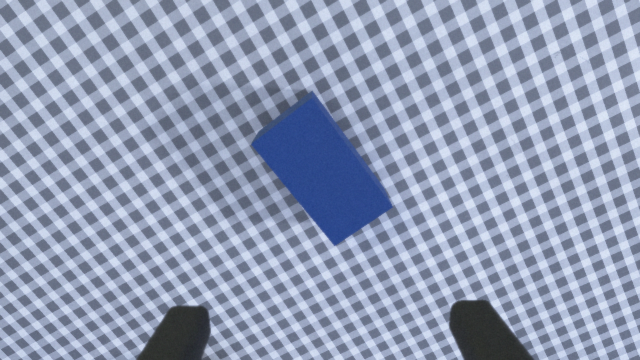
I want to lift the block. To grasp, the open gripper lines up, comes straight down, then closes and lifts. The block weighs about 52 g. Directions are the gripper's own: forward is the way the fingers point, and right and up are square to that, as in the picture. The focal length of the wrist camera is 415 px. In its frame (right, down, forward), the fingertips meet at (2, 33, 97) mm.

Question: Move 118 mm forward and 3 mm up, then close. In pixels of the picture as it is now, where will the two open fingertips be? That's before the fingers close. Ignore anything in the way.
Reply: (266, 165) and (377, 163)

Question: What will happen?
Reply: It's held firmly, and lifts cleanly.

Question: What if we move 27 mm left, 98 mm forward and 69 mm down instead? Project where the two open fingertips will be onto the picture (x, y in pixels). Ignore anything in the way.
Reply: (216, 312) and (326, 309)

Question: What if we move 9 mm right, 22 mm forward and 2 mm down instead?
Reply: (260, 275) and (456, 271)
